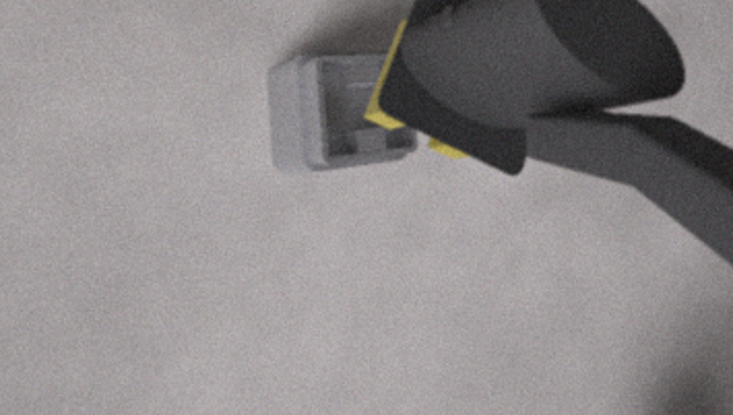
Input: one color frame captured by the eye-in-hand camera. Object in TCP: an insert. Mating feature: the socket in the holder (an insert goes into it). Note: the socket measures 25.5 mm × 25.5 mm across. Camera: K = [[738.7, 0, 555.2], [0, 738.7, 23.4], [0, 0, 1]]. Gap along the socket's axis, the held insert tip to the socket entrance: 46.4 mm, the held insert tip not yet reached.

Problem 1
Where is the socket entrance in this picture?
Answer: (368, 105)
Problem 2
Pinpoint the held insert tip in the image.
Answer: (424, 91)
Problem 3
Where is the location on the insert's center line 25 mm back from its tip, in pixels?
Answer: (488, 72)
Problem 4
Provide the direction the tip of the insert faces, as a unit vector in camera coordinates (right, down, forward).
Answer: [-0.64, 0.22, 0.73]
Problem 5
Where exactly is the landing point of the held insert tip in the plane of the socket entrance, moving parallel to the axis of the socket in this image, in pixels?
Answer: (336, 109)
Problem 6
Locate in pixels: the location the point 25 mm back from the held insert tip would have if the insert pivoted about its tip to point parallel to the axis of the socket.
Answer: (489, 78)
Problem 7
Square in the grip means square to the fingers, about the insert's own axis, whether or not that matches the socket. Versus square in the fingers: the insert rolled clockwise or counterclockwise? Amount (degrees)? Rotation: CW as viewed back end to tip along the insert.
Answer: clockwise, 29°
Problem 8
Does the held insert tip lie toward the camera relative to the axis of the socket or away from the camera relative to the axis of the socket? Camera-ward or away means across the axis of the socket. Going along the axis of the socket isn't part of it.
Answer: toward
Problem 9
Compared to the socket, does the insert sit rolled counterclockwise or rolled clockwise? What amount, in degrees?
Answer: clockwise, 29°
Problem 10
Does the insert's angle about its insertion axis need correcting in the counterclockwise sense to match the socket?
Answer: Yes.
